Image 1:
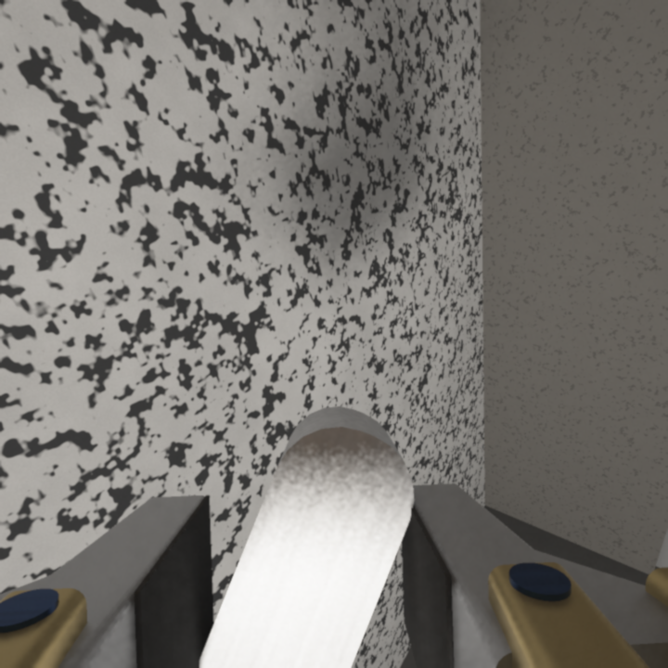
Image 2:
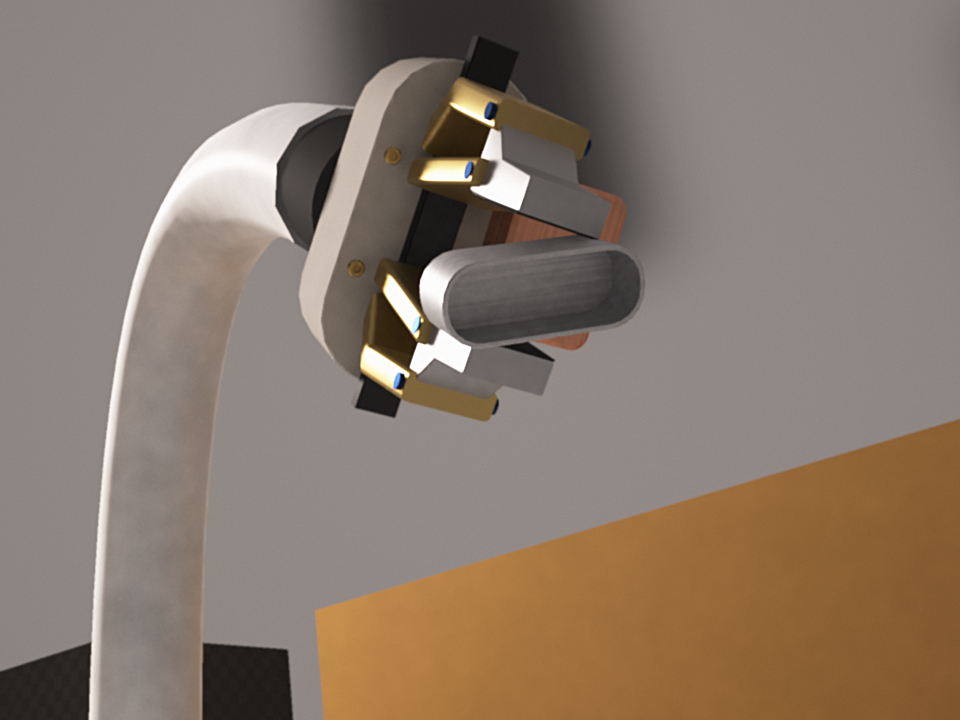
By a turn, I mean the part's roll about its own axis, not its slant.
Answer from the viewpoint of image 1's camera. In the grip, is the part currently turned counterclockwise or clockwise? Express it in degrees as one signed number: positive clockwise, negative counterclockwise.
24
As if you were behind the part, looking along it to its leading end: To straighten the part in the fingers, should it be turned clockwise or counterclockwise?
Counterclockwise
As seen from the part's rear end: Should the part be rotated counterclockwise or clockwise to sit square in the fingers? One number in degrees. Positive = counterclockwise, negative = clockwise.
24
